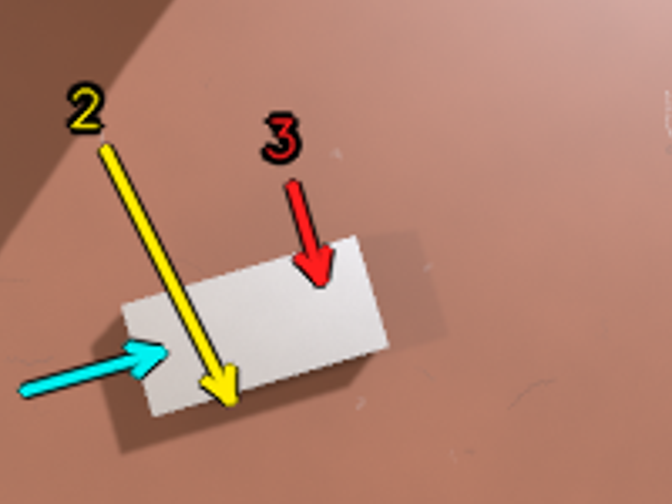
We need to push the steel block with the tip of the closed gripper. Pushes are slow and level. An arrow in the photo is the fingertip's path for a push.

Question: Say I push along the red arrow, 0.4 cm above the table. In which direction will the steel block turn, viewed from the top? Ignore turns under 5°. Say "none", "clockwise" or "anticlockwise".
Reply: clockwise

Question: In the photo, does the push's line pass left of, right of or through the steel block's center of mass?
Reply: Right of it

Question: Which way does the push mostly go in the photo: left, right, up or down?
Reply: down

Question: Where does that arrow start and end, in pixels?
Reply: From (292, 185) to (320, 280)
